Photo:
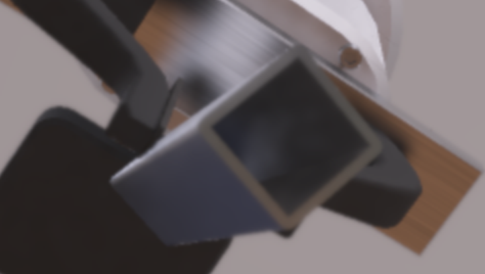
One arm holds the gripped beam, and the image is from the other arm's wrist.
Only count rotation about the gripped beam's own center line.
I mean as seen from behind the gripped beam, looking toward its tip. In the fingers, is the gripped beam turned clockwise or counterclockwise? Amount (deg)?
Counterclockwise, 19°
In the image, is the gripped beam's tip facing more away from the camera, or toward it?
Toward
